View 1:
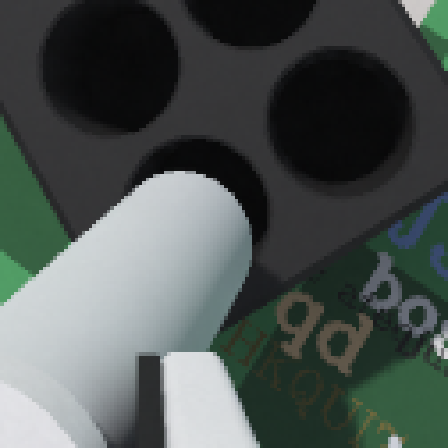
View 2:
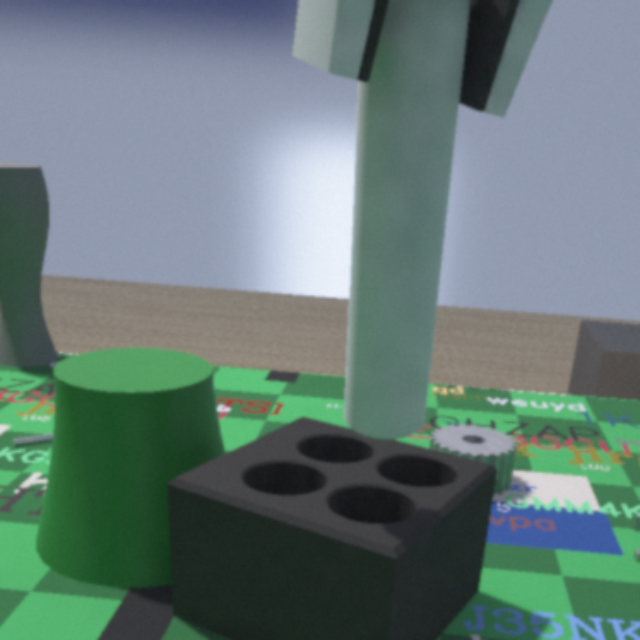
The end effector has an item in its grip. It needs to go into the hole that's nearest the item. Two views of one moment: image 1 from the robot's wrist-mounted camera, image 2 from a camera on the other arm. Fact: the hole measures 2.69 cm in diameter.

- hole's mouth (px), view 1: [196, 213]
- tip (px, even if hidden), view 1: [184, 241]
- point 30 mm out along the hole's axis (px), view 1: [180, 227]
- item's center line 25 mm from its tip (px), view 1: [153, 279]
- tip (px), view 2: [384, 421]
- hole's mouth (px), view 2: [372, 502]
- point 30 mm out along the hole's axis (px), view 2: [379, 408]
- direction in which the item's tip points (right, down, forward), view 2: [-0.04, 0.82, 0.58]
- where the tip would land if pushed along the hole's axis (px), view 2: [377, 505]
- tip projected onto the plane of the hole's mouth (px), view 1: [197, 226]
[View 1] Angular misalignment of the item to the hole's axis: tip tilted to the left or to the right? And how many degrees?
right, 5°
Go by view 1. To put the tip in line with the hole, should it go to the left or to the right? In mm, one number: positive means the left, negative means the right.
0
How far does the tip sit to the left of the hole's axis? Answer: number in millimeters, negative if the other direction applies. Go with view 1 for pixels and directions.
0
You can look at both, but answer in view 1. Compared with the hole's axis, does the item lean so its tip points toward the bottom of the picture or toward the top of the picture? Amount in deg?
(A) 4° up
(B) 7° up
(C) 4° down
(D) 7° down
B
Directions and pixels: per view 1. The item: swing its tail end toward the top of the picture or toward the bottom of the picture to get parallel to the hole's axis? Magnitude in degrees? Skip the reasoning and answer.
up, 7°
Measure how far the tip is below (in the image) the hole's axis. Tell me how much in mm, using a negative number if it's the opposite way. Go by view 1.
2
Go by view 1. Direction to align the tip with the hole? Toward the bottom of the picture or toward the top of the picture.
up
